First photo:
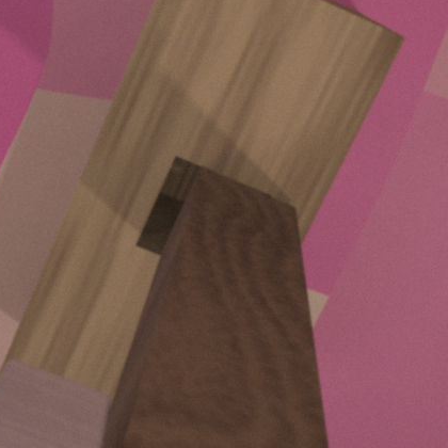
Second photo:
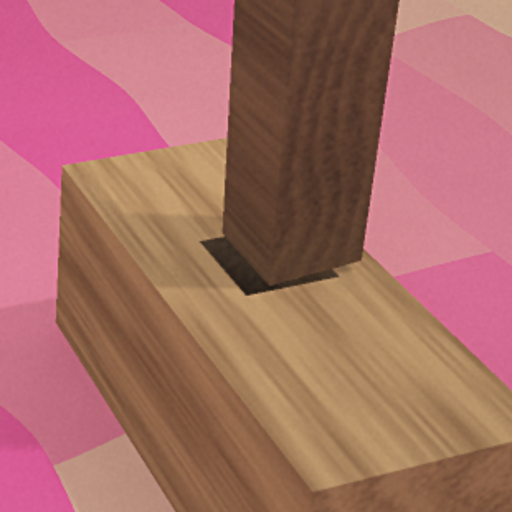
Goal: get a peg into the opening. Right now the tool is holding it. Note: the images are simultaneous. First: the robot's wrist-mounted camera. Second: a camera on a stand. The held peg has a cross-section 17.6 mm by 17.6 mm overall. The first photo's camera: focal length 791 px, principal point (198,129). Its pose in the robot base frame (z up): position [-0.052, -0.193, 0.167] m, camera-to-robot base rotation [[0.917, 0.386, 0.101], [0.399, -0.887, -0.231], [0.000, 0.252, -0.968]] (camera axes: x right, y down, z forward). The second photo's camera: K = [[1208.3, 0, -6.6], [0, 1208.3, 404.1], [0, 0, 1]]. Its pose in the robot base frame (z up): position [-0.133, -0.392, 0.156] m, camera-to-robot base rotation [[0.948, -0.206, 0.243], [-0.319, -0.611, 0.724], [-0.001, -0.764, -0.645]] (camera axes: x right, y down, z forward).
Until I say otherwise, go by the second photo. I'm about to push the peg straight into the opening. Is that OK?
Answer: No. Swing the peg's tail end 4° right and 3° to the far side, pivoting on its tip. Shift the peg 3.4 mm left and 2.9 mm to the near side. Then guide it straight in.
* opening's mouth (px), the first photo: (202,220)
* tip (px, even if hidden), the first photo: (227,230)
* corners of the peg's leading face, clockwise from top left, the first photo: (203,168), (292,207), (251,290), (164,251)
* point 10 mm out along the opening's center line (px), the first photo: (203,243)
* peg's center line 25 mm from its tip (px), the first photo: (220,289)
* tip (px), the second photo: (290,248)
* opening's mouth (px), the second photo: (268,258)
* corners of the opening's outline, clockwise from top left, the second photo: (199,241), (288,224), (339,276), (246,295)
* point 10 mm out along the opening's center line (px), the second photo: (276,209)
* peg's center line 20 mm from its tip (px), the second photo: (299,148)
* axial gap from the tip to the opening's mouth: 0.9 mm
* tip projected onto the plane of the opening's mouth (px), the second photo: (289,252)
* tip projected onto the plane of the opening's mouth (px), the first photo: (227,228)
